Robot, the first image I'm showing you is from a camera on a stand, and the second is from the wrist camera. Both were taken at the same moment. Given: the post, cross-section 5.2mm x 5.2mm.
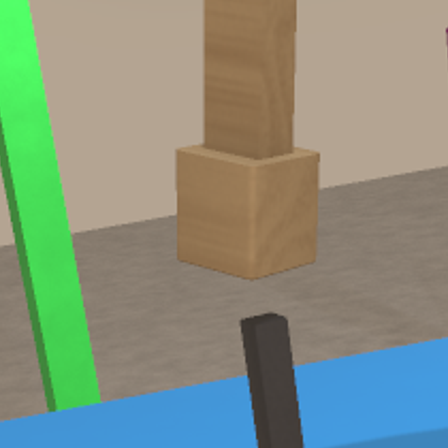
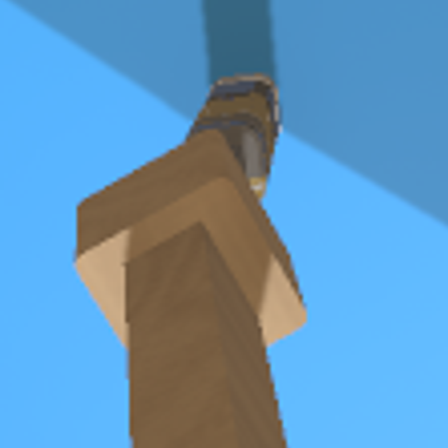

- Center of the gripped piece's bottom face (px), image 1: (246, 261)
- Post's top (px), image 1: (263, 318)
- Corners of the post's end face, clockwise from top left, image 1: (238, 319), (271, 312), (288, 317), (254, 325)
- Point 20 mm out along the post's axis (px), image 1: (243, 172)
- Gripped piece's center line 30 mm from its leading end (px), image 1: (250, 33)
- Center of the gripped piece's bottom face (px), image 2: (184, 233)
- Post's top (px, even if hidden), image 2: (194, 249)
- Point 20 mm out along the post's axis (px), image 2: (177, 297)
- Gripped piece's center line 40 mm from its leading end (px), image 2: (209, 416)
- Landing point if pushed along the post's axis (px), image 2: (191, 217)
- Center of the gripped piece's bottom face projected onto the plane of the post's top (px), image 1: (254, 315)
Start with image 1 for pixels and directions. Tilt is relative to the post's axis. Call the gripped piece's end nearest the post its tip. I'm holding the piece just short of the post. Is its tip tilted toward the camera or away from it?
Away from the camera.
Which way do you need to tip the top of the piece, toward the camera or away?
away
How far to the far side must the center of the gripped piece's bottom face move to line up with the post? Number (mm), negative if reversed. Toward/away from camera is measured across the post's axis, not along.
-3
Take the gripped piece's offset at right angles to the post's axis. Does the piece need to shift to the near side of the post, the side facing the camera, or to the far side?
near
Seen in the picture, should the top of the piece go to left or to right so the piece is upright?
left
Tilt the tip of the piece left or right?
Right
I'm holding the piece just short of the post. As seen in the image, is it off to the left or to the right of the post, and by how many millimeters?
To the left, 1 mm
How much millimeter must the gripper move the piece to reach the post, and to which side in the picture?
1 mm to the right
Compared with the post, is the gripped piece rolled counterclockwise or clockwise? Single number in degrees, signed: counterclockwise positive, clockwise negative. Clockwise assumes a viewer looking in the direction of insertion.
23
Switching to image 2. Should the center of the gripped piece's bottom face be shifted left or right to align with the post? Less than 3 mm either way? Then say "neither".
neither
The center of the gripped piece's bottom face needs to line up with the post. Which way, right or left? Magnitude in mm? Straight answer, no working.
0 mm
